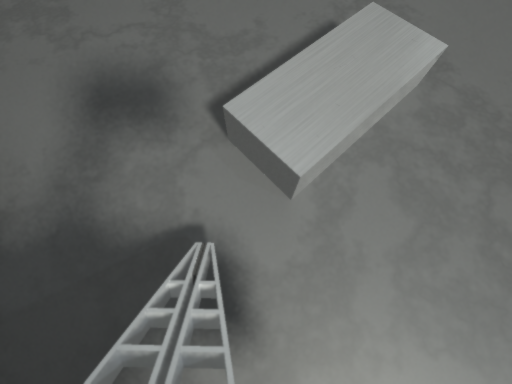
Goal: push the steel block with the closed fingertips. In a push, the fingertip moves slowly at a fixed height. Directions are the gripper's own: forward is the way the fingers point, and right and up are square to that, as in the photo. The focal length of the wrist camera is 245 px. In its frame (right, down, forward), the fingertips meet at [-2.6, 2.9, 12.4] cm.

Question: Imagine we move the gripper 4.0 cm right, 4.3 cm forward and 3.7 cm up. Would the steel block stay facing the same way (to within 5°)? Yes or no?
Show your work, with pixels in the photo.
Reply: The push goes from [205, 248] to [282, 153].
In the photo, it goes mostly up.
The center of mass is at [334, 94].
The push's line passes through the center of mass.
Pushing up, through the center of mass, slides it with almost no turn.
Answer: Yes
